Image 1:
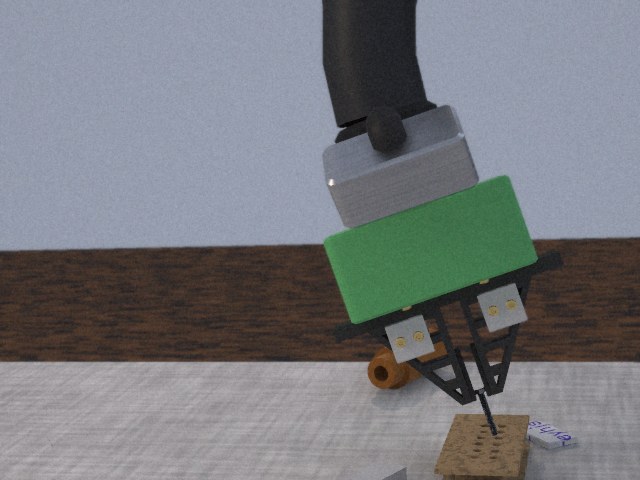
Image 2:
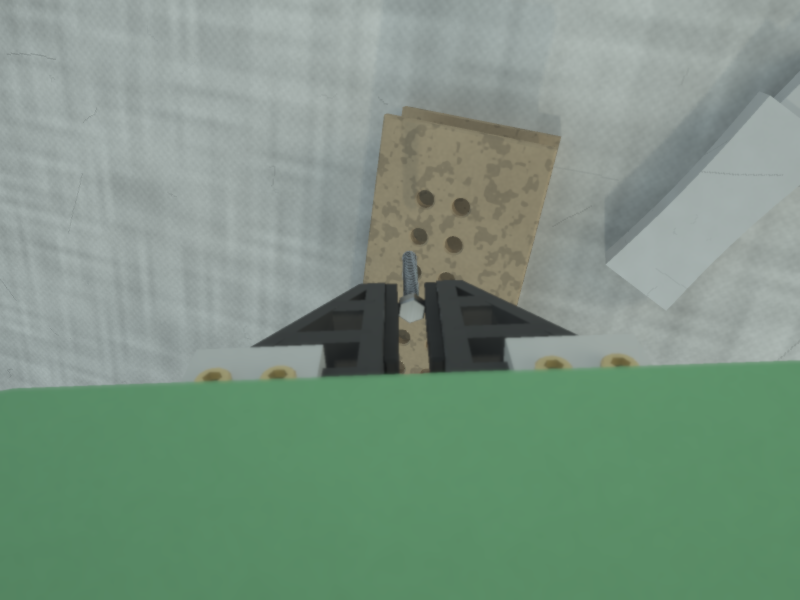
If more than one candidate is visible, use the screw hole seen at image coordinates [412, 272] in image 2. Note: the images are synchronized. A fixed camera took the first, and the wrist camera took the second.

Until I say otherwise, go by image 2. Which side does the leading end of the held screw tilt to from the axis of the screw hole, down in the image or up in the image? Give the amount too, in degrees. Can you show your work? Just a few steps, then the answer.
Leading end at (409,256)
20 mm back along its center line: (411,306)
If it were straight, that would be at (378,294)
The difference has a component of 10.8 px down in the image
At about 5.12 px/mm, that's 10.8 / 5.12 = 2.1 mm
Its back end leans asin(2.1 / 20) = 6° that way, so its leading end points up in the image
Answer: up, 6°
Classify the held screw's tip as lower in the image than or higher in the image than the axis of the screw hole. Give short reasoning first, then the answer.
Leading end at (409,256), screw hole at (412,272)
Gap along the axis ≈ 6.3 mm
Pushed straight in, it lands at (417,247)
Its miss has a component of 25.7 px up in the image
Scale that way ≈ 4.3 px/mm
Offset = 25.7 / 4.3 = 6.0 mm
Answer: higher
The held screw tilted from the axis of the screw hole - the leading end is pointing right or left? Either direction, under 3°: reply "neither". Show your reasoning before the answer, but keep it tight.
Leading end at (409,256)
20 mm back along its center line: (411,306)
If it were straight, that would be at (378,294)
The difference has a component of 31.7 px right
At about 5.42 px/mm, that's 31.7 / 5.42 = 5.8 mm
Its back end leans asin(5.8 / 20) = 17° that way, so its leading end points left
Answer: left
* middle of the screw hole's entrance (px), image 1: (497,444)
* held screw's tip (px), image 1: (495,435)
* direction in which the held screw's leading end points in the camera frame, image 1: [0.33, 0.94, 0.02]
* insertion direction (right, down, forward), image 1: [0.06, 0.99, 0.16]
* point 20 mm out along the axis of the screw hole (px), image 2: (384,309)
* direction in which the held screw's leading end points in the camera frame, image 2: [-0.01, -0.51, 0.86]
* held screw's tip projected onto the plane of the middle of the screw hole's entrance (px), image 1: (495,448)
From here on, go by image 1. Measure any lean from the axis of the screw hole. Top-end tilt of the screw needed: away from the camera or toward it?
The top end needs tilting 6° toward the camera.
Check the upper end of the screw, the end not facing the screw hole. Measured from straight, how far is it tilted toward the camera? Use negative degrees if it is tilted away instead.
-6°
